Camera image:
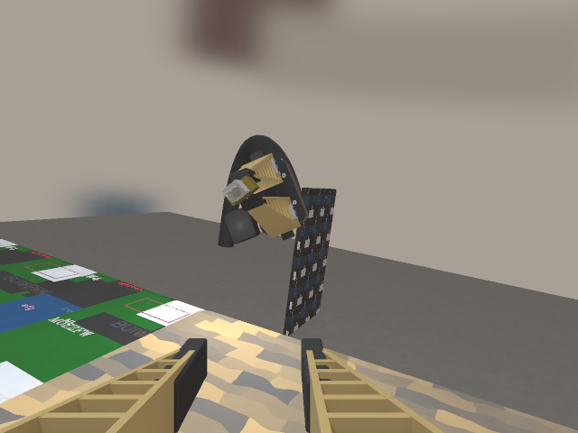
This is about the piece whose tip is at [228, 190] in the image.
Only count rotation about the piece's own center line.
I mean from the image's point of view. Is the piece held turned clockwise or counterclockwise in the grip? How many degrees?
counterclockwise, 17°
